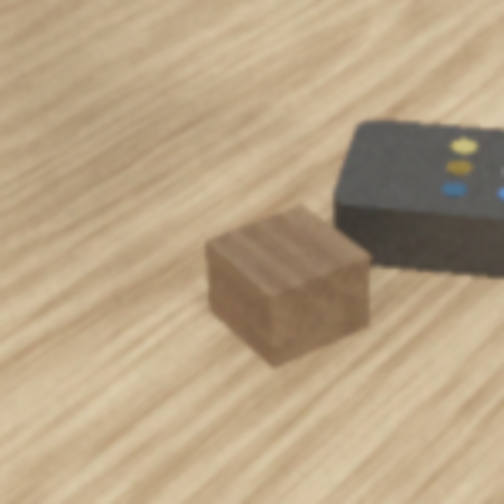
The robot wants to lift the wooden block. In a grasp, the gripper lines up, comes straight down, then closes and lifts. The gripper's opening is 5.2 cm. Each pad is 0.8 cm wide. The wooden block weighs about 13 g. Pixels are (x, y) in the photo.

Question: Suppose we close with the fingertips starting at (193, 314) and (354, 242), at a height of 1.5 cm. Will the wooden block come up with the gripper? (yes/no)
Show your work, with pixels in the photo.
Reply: Way in: clear.
The fingers overlap it by 0.8 cm from their tips.
Width at the pads: 3.0 cm
Once gripped, the pads press on it head-on.
Weight: about 13 g
Center of mass: (288, 284), 0.0 cm horizontally from the middle of where it's gripped
The pads can hold that.
Answer: yes
